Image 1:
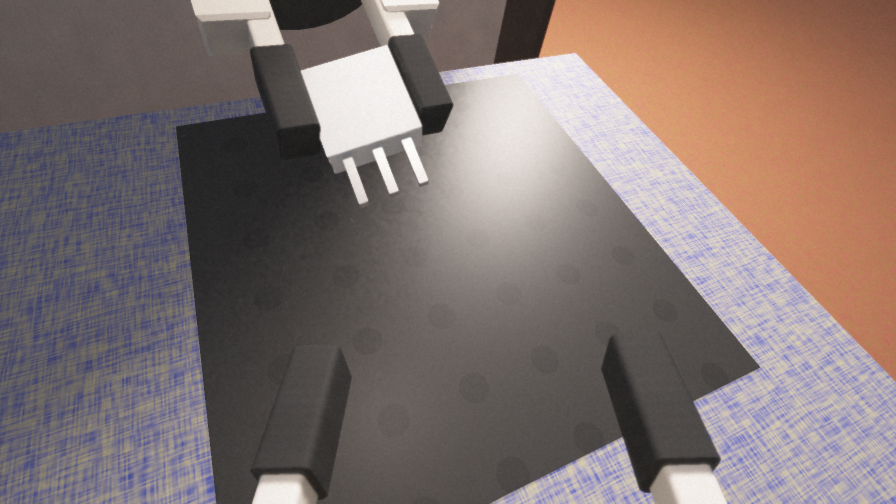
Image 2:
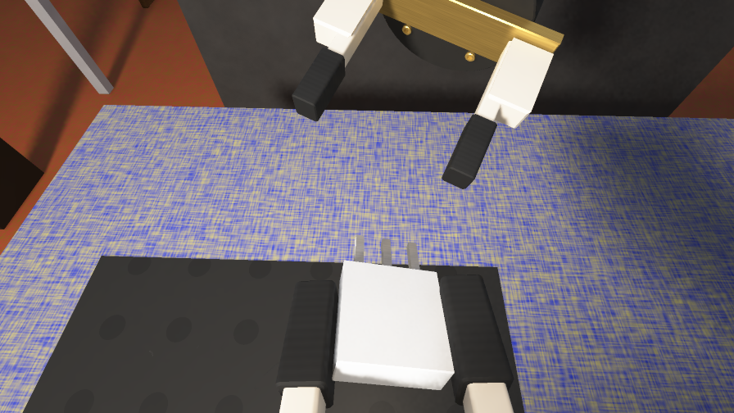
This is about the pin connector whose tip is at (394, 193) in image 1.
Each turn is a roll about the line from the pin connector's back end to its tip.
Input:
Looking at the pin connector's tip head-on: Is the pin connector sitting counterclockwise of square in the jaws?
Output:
yes
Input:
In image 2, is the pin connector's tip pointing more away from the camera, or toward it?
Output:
away
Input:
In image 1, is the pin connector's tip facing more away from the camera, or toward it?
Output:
toward
